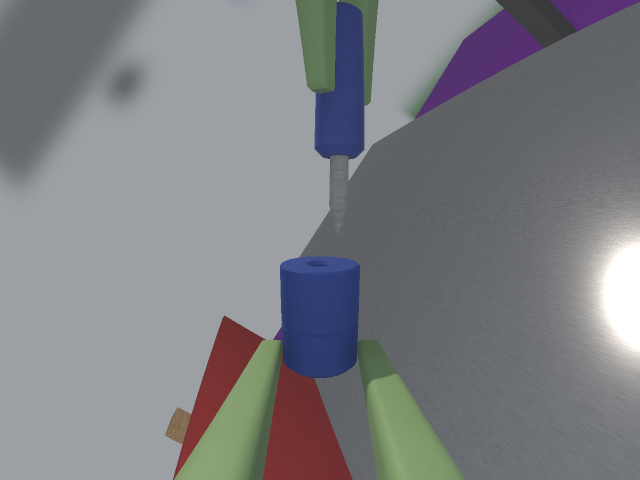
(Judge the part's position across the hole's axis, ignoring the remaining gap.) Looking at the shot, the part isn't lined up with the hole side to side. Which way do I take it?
Left
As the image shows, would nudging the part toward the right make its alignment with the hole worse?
Yes
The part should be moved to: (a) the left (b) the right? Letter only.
a
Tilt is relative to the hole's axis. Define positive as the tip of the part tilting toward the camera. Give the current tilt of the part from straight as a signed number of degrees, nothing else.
4
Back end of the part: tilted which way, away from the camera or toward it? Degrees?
Away from the camera, 4°
